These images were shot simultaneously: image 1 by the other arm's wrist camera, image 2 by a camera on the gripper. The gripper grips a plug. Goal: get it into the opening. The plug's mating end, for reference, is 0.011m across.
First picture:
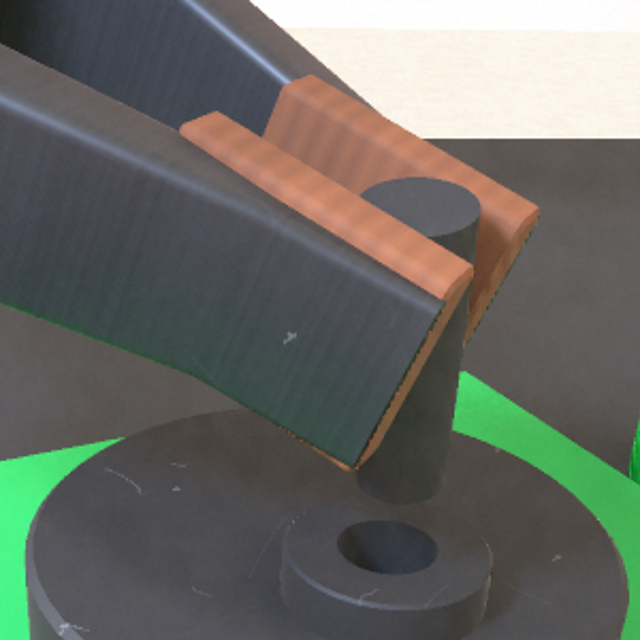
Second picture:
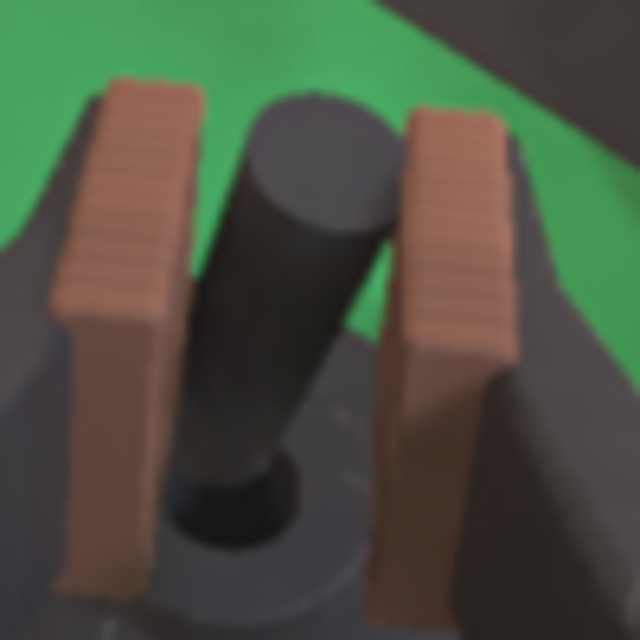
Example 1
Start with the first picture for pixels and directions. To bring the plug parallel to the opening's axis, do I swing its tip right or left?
left
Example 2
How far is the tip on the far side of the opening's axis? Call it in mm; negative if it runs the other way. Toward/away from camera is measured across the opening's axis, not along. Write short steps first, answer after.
The first picture: tip at (400,475), opening at (387,546)
The second picture: tip at (213,429), opening at (231,489)
Let g be the gap along the axis, d the offset away from the first picture's camera, and s the offset to the right in the first picture
s ≈ 0.5 mm
In the first picture it looks 8.1 mm out along the axis: 0.85 g + 0.53 d = 8.1
In the second picture it looks -1.7 mm across the axis (right is positive): -0.96 d - 0.29 s = -1.7
Solving: g = 8.5 mm, d = 1.6 mm
=> 1.6
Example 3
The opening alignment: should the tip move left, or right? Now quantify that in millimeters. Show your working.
Tip at (400,475), opening at (387,546)
Gap along the axis ≈ 8.5 mm
Pushed straight in, it lands at (392,539)
Its miss has a component of 4.3 px right
Scale that way ≈ 8.76 px/mm
Offset = 4.3 / 8.76 = 0.5 mm
=> 0.5 mm left
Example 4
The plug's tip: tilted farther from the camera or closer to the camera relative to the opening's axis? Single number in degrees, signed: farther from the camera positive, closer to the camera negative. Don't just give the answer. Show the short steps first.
If it were straight, the plug would be seen about 61° from end-on
It's seen about 50° from end-on
Its rear end leans 61 - 50 = 11° closer to the camera, so its tip points farther from the camera
=> 11
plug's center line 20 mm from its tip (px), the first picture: (409,323)
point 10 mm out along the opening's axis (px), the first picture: (396,470)
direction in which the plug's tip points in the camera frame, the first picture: [0.05, 0.74, 0.67]
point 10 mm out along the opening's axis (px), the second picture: (236,420)
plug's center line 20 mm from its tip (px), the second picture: (280,276)
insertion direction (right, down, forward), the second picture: [0.01, 0.62, 0.78]
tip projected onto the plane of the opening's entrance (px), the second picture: (209,487)
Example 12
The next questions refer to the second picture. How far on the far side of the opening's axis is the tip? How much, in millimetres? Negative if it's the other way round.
0.0
